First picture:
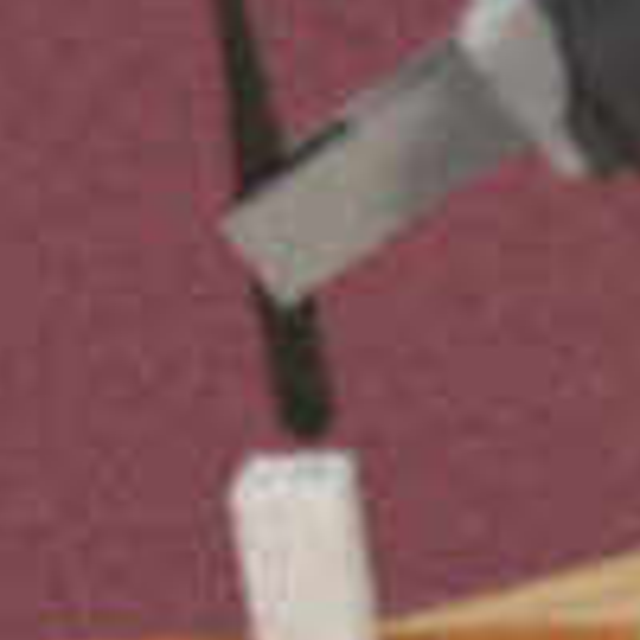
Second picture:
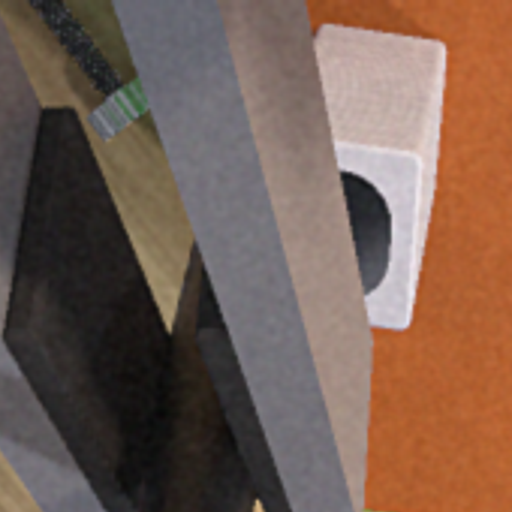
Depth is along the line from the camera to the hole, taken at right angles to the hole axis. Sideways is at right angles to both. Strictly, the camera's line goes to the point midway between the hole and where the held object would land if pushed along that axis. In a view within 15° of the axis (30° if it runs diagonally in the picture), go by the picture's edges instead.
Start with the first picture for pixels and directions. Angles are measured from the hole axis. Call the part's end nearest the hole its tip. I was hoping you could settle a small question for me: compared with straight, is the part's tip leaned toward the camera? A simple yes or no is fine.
No
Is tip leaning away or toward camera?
away
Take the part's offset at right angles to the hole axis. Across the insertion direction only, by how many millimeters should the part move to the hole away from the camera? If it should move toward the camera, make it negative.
-7.0 mm
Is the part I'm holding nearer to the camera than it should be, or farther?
It's farther than it should be.
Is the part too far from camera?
Yes
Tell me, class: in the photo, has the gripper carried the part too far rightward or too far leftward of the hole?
It has carried it too far rightward.
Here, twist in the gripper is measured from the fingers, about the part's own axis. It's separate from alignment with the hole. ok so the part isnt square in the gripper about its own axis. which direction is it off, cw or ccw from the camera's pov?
cw
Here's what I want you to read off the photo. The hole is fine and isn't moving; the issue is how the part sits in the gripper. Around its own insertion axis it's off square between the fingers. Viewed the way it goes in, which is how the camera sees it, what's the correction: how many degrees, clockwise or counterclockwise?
8 degrees counterclockwise
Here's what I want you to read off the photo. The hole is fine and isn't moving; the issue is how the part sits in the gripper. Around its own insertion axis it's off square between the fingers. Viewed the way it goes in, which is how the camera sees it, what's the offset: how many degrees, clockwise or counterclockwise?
8 degrees clockwise
